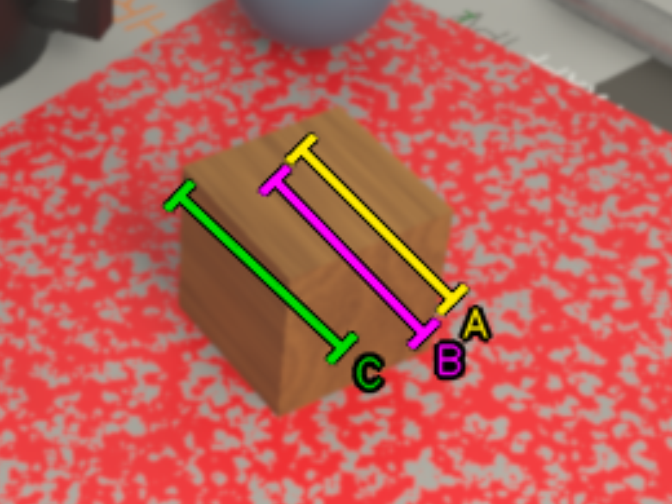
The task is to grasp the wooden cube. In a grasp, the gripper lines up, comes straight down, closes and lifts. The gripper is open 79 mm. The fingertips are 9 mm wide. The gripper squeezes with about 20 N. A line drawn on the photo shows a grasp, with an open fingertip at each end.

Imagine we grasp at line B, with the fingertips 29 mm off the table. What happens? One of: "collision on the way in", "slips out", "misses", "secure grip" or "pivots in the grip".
secure grip
